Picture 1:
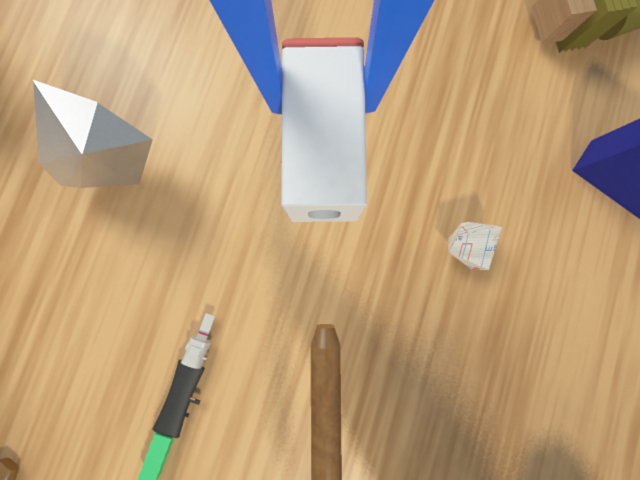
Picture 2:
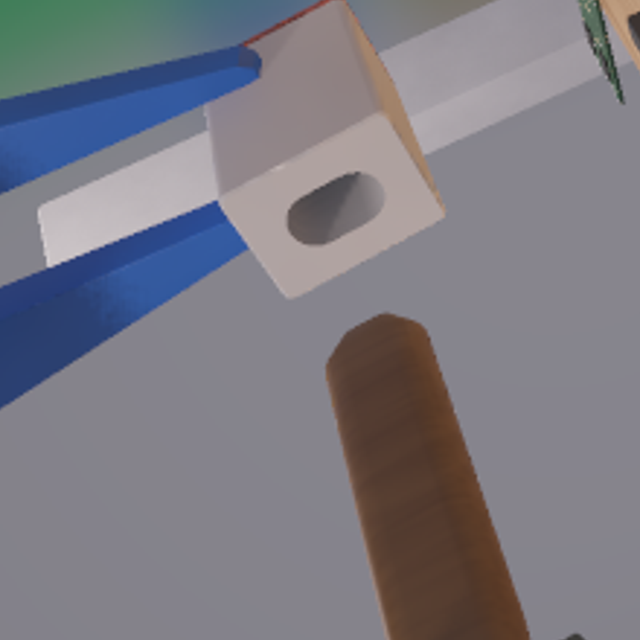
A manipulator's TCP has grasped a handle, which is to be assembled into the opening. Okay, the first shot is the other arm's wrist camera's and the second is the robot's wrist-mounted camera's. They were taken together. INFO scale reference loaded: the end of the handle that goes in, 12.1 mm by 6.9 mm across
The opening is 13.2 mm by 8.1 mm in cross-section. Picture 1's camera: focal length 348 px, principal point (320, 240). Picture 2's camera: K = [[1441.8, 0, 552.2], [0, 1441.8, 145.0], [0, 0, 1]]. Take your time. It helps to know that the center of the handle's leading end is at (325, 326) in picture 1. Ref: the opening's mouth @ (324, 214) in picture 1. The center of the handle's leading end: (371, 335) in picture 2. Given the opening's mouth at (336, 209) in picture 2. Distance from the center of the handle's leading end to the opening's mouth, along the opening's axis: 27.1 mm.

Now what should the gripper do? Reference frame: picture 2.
It's lined up and straight, so guide it straight in.
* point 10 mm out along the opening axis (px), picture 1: (324, 255)
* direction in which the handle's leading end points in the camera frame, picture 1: [-0.01, -1.00, 0.09]
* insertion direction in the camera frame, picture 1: [-0.01, -1.00, 0.09]
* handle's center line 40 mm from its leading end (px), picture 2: (447, 602)
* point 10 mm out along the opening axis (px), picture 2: (348, 252)
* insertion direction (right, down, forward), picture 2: [-0.27, -0.48, 0.84]
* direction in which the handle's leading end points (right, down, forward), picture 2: [-0.27, -0.48, 0.84]
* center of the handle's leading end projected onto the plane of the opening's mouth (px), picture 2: (336, 209)
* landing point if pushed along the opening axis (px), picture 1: (324, 214)
